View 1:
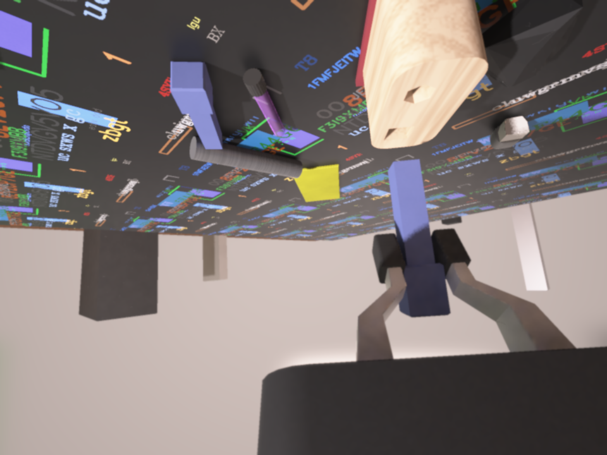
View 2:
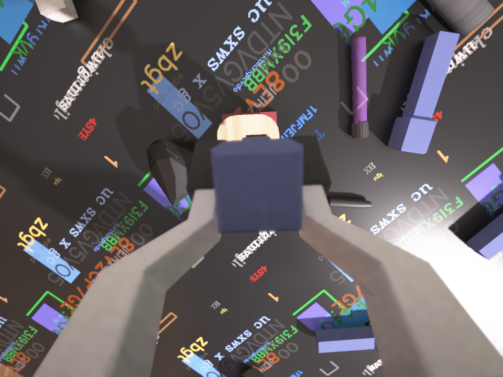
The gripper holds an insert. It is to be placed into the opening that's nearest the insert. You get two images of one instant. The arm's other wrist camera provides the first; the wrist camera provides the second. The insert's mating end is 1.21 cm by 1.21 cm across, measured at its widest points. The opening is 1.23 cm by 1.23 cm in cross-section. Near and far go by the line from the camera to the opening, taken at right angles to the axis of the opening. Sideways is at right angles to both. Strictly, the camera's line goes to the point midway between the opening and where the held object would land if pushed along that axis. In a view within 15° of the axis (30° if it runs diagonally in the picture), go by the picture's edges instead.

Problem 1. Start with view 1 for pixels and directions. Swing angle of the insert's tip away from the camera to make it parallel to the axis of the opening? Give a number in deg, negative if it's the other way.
0
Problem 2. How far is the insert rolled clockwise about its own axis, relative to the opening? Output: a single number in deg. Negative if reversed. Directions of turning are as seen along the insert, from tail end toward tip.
0
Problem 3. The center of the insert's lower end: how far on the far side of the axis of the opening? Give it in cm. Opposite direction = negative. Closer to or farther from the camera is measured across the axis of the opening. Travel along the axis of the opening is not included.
0.0
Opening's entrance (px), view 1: (398,133)
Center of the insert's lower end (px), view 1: (402,165)
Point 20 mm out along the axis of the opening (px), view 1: (403,171)
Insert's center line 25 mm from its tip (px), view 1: (409,214)
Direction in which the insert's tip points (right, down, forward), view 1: [-0.07, -0.98, 0.17]
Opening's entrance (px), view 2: (256,145)
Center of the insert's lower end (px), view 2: (256,149)
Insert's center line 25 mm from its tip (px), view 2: (256,157)
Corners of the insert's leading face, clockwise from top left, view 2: (243,137), (268,136), (269,161), (244,162)
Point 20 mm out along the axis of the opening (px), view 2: (256,150)
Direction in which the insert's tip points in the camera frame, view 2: [0.02, -0.27, 0.96]
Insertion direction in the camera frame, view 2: [0.02, -0.27, 0.96]
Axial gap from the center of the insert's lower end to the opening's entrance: 1.7 cm
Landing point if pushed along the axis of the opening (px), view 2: (256,145)
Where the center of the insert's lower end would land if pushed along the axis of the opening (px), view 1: (398,133)
